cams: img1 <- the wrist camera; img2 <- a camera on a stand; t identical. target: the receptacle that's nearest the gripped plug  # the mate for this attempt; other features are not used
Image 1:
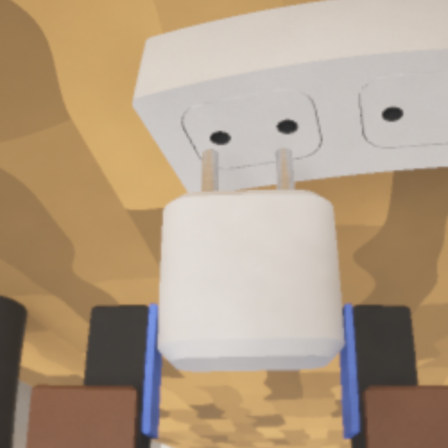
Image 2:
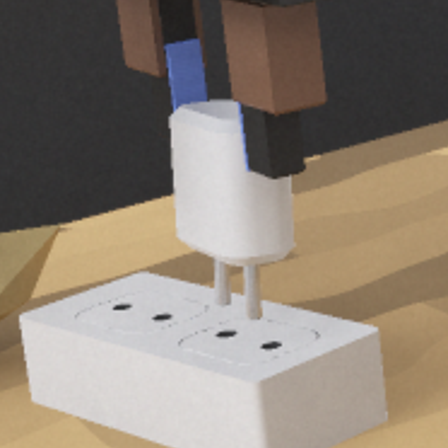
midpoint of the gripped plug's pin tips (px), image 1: x=247, y=151
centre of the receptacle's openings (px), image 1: x=253, y=132
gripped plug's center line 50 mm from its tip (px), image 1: x=251, y=338
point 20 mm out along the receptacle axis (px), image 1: x=253, y=189
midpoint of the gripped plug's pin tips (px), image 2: x=238, y=311
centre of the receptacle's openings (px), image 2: x=248, y=339
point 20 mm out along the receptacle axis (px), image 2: x=240, y=271
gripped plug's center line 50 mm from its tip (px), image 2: x=229, y=131
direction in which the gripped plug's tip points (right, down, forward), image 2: [0.02, 0.98, 0.20]
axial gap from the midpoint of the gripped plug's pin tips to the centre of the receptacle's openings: 9.4 mm
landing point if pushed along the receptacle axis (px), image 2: x=242, y=343
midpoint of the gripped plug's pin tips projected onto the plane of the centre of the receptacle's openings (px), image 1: x=247, y=125
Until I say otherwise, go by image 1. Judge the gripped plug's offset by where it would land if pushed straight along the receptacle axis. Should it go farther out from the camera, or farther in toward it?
Farther out from the camera, 2.6 mm.
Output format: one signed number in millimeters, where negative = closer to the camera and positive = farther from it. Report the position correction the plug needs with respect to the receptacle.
2.6
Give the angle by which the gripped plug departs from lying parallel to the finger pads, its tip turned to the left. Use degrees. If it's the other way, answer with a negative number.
1.2
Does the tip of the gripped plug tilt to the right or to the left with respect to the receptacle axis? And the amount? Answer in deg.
left, 1.1 degrees
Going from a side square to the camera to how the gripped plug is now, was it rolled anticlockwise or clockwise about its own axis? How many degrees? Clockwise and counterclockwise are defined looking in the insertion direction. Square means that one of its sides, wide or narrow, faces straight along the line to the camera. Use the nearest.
clockwise, 0.4 degrees
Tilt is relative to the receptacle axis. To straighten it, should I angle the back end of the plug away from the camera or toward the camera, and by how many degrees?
Toward the camera, 4.6 degrees
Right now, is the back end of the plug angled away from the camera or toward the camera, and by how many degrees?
Away from the camera, 4.6 degrees
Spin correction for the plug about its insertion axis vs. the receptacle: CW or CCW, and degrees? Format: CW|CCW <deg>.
CCW 14.4
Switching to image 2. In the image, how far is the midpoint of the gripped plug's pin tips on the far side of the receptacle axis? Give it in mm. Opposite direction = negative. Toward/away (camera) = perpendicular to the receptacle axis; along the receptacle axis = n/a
-2.6
